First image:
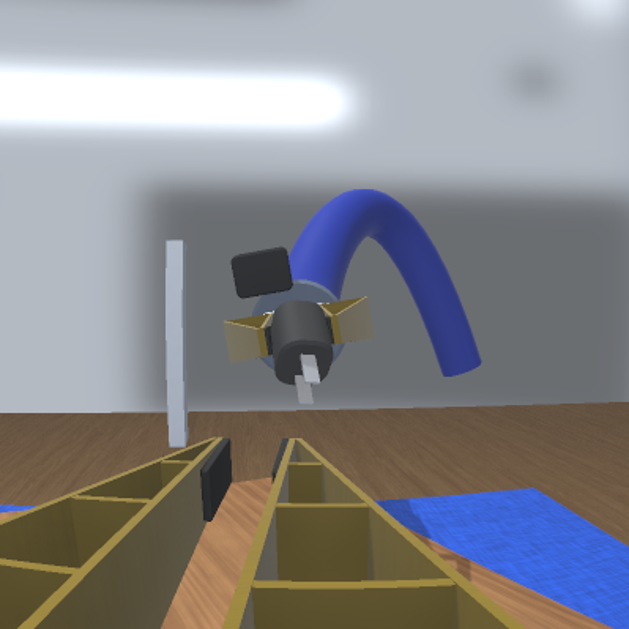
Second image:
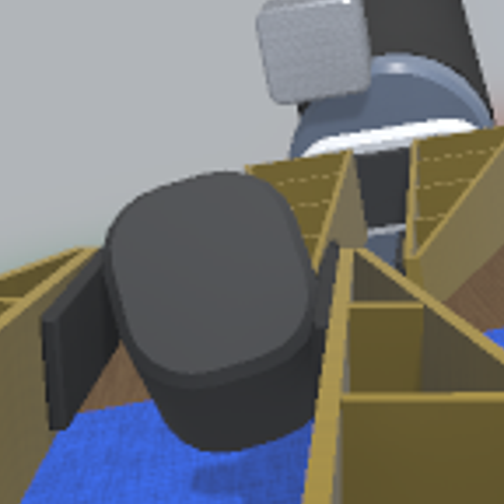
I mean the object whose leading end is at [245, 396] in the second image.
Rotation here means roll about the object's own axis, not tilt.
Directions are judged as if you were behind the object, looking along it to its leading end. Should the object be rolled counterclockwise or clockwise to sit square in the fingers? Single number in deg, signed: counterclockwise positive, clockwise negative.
-19
